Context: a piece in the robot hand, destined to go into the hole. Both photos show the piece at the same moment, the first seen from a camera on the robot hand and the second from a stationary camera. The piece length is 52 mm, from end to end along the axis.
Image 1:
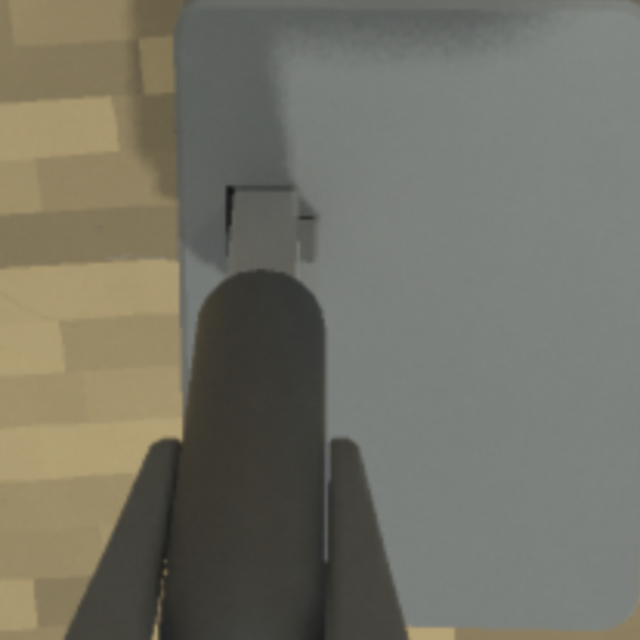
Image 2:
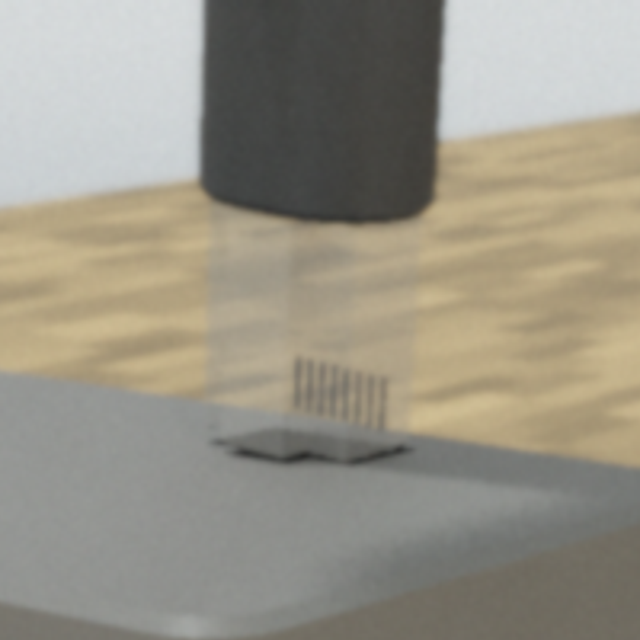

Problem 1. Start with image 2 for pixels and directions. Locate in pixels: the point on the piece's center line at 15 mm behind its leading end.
(315, 201)
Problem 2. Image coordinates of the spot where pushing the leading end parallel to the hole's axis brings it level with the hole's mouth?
(306, 448)
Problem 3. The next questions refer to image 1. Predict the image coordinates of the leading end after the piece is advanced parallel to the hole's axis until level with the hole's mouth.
(267, 237)
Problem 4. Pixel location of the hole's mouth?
(259, 238)
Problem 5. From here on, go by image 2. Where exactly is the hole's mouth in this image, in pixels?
(312, 445)
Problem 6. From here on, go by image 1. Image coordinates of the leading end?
(267, 242)
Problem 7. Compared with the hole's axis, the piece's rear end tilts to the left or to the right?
right
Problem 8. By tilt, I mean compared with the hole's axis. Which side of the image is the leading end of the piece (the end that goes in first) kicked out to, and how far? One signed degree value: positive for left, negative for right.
2°
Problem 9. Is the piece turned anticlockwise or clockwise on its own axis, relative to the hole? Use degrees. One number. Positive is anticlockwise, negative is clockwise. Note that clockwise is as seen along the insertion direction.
0
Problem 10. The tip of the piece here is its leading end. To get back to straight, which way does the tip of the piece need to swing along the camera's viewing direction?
Toward the camera
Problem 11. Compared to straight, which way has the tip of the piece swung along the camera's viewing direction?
Away from the camera
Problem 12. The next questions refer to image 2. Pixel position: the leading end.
(306, 436)
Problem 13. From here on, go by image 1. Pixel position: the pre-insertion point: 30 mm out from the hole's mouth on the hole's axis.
(228, 493)
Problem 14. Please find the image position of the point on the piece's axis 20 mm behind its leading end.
(258, 383)
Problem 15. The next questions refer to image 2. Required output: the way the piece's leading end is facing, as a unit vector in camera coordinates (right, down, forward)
[-0.05, 0.91, 0.42]
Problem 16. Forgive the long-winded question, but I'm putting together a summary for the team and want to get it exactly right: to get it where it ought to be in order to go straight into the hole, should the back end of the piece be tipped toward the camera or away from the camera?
Away
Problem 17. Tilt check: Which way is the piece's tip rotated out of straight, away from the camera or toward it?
The tip is rotated 5° away from the camera.
